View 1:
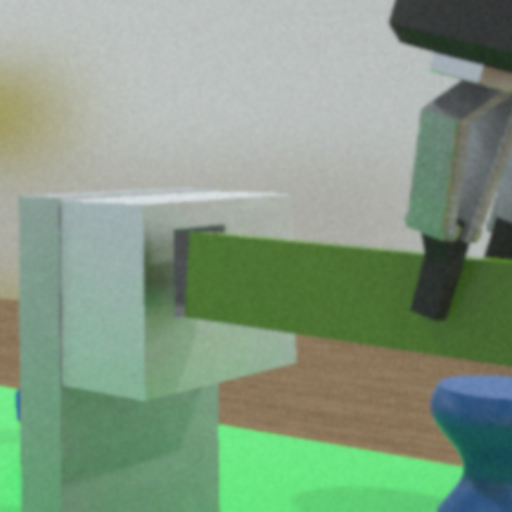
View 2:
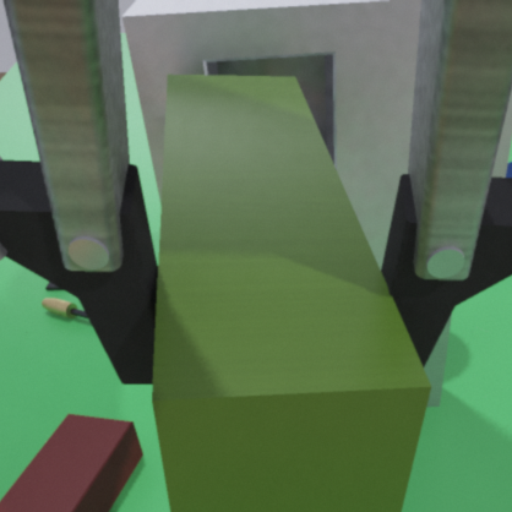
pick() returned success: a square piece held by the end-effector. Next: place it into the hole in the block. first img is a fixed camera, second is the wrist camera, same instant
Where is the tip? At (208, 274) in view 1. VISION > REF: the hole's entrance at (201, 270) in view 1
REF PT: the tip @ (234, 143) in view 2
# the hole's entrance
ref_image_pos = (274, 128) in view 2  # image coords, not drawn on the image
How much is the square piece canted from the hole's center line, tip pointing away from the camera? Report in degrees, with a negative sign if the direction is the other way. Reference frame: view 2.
-1
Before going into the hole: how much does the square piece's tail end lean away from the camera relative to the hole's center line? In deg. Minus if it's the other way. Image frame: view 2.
+1
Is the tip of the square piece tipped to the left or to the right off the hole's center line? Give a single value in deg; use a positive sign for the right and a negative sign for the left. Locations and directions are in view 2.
-5
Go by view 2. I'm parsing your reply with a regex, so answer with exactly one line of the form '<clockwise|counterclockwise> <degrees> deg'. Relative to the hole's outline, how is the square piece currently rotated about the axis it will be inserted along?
clockwise 5 deg
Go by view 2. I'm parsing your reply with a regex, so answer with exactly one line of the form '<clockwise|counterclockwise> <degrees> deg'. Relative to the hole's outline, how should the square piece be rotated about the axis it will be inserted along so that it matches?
counterclockwise 5 deg
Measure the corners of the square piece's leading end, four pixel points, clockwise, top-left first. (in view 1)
(189, 231), (232, 233), (226, 314), (184, 317)
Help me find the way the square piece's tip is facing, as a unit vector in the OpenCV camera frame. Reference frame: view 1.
[-0.76, -0.01, 0.65]
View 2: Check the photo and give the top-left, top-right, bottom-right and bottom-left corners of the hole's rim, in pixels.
(205, 62), (333, 55), (334, 186), (223, 193)
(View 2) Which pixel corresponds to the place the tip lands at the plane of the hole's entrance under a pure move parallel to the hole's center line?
(235, 130)
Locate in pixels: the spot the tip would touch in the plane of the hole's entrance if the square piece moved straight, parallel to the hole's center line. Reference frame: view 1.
(184, 271)
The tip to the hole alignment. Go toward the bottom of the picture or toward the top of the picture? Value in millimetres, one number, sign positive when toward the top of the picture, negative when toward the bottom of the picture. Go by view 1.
+1
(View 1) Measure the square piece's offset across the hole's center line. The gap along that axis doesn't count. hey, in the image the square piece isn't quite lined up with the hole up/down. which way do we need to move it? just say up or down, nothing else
up
